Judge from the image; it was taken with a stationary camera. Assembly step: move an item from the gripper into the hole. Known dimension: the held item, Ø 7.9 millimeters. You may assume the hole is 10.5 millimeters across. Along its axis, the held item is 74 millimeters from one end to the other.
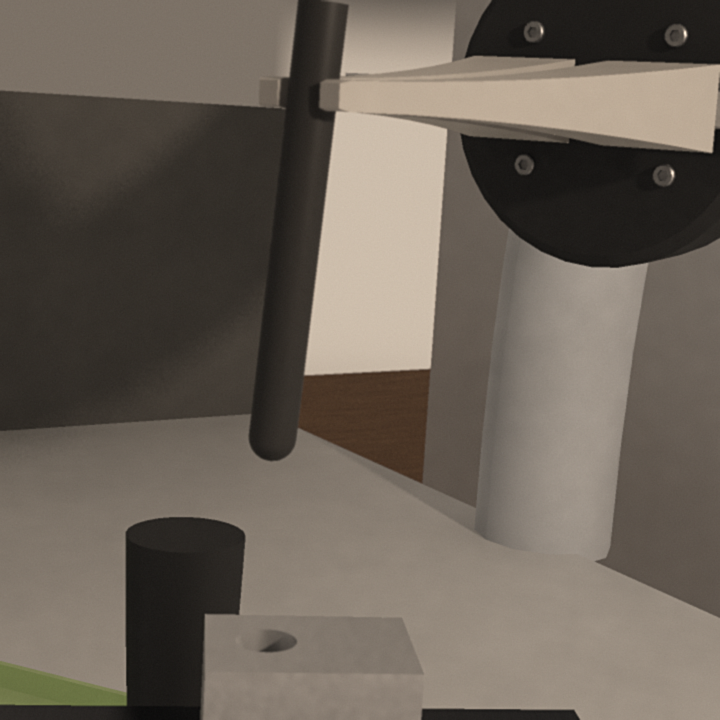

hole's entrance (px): (266, 640)
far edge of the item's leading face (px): (270, 456)
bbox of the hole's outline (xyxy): [235, 629, 296, 652]
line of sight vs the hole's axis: 69 degrees
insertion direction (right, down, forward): [-0.06, 0.98, 0.17]
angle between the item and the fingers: 88 degrees
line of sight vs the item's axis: 74 degrees
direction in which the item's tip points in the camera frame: [-0.13, 0.97, 0.20]
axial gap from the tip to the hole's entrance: 31.9 mm
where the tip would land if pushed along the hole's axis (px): (260, 642)

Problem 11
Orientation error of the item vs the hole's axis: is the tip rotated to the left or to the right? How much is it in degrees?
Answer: left, 4 degrees

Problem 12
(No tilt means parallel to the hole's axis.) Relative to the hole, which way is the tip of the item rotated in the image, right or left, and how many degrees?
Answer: Left, 4 degrees

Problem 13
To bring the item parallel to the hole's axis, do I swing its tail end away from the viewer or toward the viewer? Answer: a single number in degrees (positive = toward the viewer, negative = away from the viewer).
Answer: -2

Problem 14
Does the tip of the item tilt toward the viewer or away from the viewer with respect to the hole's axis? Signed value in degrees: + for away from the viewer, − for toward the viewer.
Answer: 2

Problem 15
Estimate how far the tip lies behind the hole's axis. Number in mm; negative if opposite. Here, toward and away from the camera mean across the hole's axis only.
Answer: -1.1

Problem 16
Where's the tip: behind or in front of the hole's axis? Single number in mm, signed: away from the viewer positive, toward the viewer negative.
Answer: -1.1
